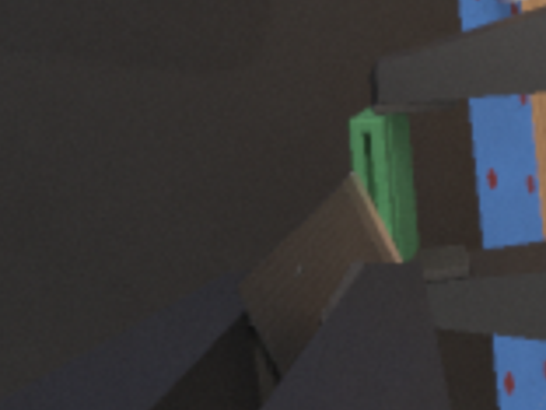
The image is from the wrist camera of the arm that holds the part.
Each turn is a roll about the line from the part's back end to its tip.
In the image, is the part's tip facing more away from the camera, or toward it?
Away
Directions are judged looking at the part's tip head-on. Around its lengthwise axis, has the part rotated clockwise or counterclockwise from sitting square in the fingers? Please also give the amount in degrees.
Clockwise, 21.9 degrees
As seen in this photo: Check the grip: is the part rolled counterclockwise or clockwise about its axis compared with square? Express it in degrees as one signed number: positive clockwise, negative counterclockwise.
-21.9
